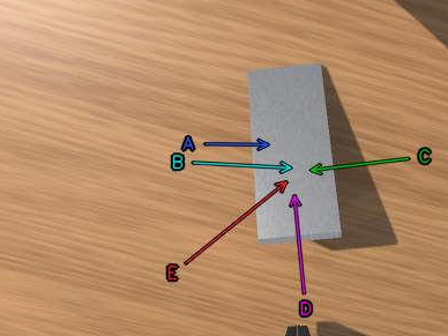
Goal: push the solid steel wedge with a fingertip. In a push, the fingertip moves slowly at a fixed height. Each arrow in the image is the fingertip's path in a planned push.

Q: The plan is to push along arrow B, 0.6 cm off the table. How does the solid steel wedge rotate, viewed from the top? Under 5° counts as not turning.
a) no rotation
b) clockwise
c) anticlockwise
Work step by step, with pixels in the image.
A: The push goes from (193, 162) to (290, 167).
In the image, it goes mostly right.
The center of mass is at (293, 168).
The push's line passes through the center of mass.
Pushing right, through the center of mass, slides it with almost no turn.
Answer: a
